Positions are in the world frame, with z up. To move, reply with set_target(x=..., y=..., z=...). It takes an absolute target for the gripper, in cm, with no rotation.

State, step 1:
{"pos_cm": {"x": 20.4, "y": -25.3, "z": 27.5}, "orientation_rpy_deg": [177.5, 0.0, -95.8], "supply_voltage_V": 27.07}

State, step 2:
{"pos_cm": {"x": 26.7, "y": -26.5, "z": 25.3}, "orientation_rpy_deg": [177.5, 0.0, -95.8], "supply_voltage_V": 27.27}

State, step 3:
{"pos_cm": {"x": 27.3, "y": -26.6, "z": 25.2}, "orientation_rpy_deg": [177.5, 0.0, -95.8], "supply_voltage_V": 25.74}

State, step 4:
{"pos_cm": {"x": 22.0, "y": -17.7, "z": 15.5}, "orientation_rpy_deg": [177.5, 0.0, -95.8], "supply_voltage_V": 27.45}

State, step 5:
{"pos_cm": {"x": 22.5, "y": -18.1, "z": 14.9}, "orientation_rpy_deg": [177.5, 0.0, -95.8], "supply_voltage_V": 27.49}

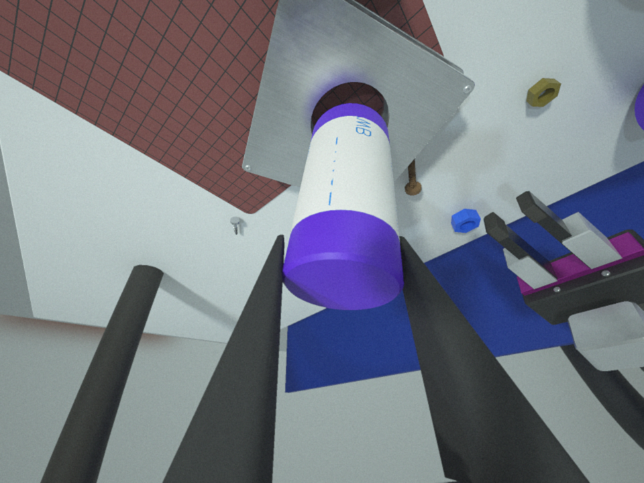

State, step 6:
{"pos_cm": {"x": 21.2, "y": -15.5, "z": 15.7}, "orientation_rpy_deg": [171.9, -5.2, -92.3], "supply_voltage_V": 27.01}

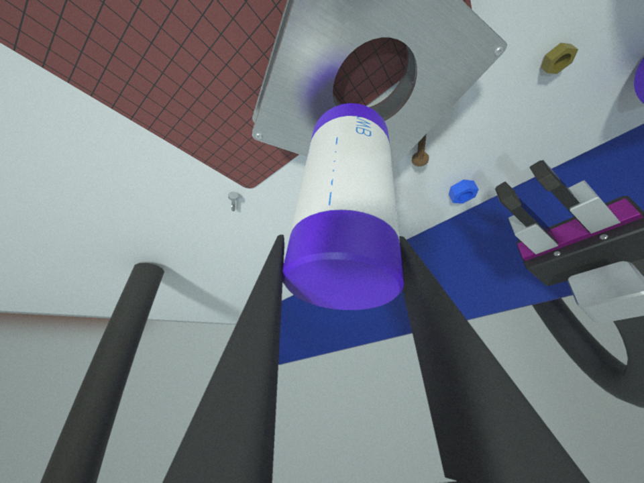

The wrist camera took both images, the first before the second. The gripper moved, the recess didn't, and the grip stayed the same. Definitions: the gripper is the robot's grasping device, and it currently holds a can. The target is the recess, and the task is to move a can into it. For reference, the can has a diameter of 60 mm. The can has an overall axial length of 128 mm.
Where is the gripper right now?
{"x": 21.2, "y": -15.5, "z": 15.7}
